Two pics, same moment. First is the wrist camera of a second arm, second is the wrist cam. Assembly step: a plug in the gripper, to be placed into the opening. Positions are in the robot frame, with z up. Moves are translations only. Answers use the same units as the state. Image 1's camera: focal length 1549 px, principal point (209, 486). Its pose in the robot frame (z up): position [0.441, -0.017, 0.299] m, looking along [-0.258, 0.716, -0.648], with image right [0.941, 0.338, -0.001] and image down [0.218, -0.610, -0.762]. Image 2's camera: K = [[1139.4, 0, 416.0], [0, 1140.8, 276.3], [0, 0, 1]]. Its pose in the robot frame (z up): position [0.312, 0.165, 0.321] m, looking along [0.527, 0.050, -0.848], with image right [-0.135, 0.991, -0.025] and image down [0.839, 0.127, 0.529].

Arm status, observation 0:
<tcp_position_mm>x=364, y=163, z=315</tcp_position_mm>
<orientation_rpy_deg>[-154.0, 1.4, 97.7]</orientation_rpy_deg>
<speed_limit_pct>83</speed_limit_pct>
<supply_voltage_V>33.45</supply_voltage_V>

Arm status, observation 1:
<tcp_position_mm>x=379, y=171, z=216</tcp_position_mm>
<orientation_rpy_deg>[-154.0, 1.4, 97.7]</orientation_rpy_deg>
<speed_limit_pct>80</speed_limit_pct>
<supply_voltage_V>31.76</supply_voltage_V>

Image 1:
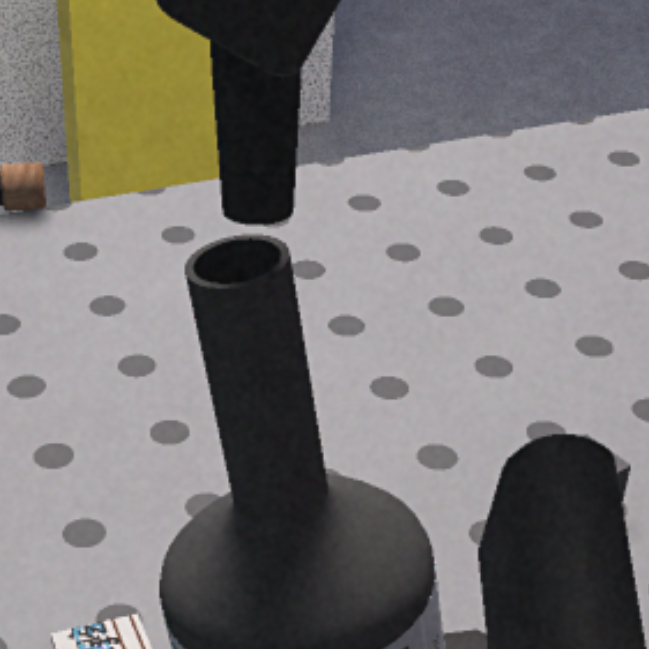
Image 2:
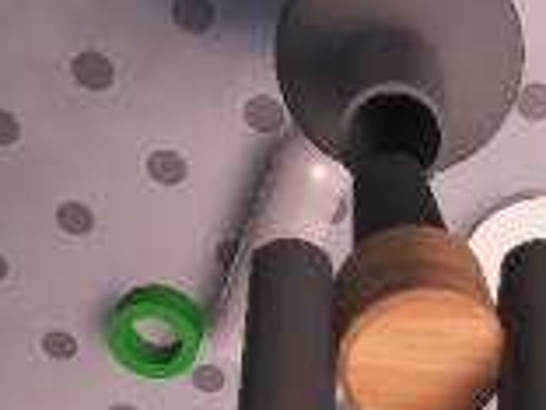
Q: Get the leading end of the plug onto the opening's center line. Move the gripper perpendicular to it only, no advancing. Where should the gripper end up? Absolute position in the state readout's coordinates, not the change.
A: x=375, y=171, z=215
